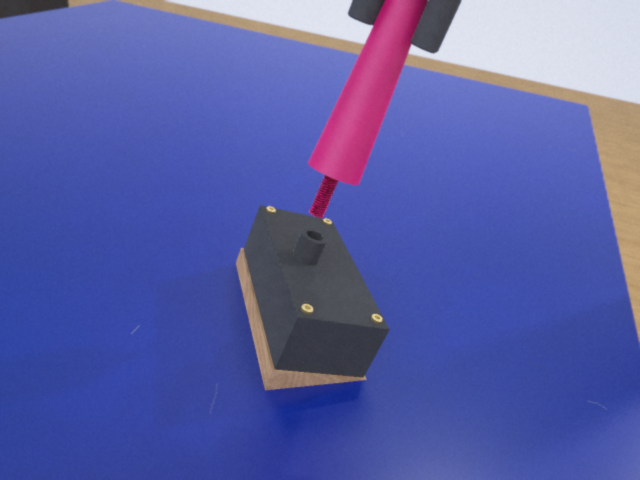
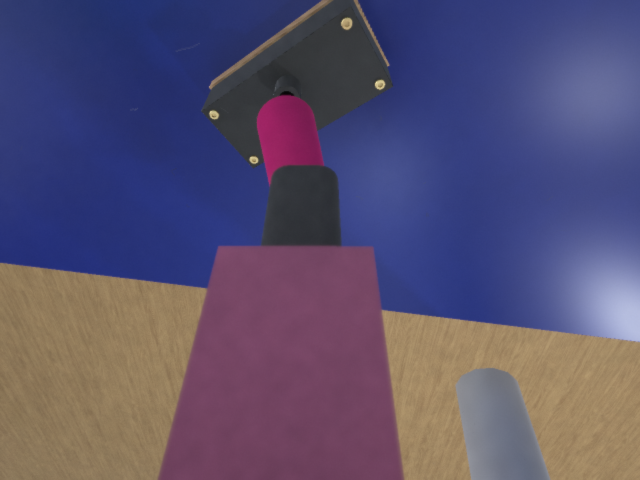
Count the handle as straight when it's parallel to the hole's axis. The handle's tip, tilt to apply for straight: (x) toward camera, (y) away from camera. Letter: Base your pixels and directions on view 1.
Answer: y
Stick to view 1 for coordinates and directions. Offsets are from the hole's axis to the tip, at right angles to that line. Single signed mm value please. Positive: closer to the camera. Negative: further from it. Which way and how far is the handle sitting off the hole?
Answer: 1.3
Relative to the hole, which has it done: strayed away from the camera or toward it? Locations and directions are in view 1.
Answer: toward
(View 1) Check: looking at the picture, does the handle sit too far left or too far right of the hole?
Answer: Too far left
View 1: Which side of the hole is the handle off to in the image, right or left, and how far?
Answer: Left, 3.5 mm
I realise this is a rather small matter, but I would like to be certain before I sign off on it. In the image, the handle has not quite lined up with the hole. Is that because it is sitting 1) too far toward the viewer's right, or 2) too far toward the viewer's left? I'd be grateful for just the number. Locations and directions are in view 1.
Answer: 2
